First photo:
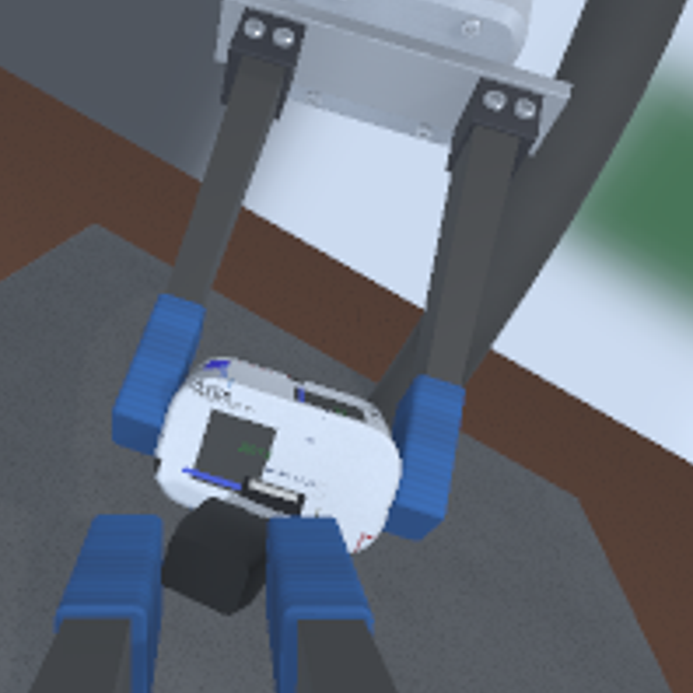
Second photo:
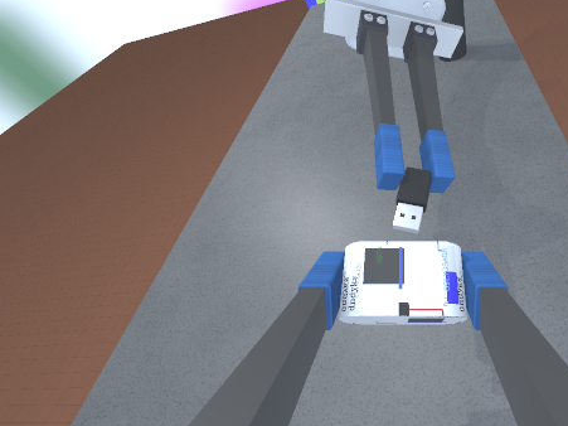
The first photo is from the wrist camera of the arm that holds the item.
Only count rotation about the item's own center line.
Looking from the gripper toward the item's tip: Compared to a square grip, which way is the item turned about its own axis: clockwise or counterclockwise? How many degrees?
clockwise, 18°
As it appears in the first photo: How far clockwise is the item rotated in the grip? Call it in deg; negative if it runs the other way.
18
